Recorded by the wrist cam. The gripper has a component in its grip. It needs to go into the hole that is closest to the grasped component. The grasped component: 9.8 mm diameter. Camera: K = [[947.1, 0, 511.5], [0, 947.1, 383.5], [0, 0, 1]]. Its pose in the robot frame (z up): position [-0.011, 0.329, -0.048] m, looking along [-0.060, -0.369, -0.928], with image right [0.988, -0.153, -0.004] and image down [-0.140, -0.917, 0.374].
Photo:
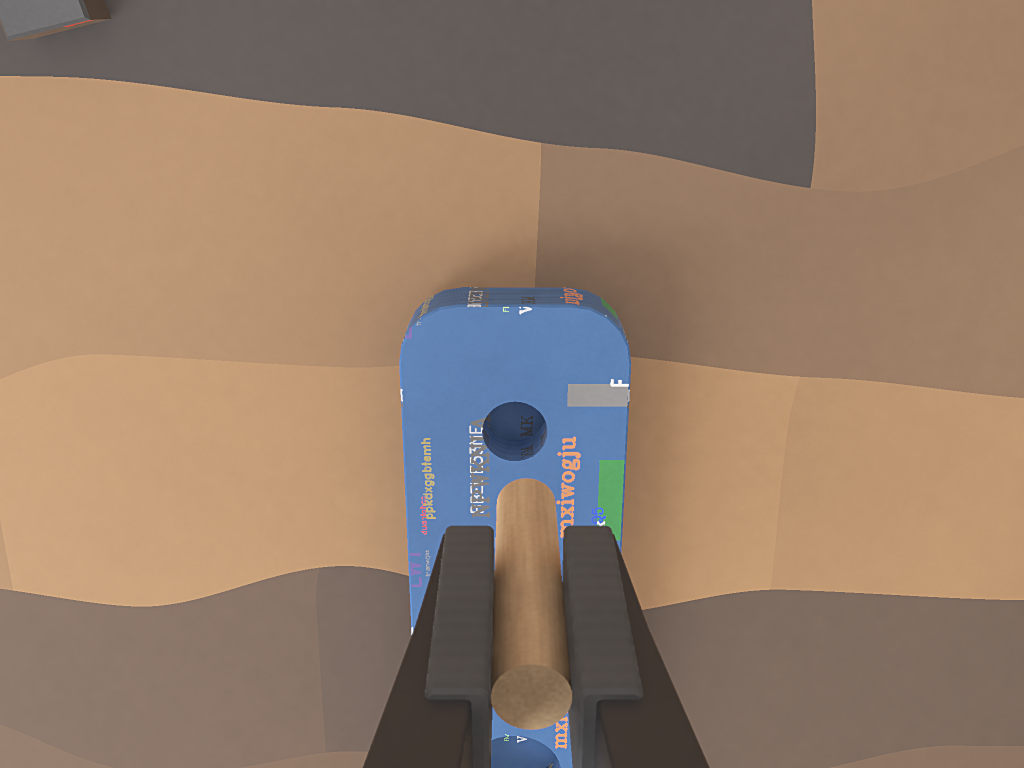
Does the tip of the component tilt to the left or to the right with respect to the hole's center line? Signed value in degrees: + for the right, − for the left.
0
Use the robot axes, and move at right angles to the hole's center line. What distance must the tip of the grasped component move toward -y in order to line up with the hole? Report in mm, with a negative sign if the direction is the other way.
0.3
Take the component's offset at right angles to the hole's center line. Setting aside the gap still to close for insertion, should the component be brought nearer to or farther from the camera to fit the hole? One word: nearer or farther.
farther
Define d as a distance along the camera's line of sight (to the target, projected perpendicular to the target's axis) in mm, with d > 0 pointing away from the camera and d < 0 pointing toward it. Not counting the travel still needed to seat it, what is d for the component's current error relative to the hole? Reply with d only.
-0.6
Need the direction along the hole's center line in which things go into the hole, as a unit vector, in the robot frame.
[0.00, 0.00, -1.00]
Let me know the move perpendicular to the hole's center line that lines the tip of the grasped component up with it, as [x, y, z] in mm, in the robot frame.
[-2.0, -0.3, 0.0]
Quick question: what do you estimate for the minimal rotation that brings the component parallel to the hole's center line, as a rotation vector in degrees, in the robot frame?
[0, 0, 0]
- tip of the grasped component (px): [526, 504]
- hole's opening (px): [514, 431]
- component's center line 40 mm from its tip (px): [530, 659]
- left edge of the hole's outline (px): [482, 432]
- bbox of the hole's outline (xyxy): [482, 401, 547, 460]
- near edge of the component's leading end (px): [525, 478]
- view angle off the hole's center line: 25 degrees
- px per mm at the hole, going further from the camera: 4.6
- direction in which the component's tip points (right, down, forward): [0.00, -0.37, 0.93]
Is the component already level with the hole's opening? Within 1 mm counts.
no
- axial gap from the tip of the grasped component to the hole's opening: 30.0 mm
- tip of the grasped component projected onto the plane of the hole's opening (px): [524, 428]
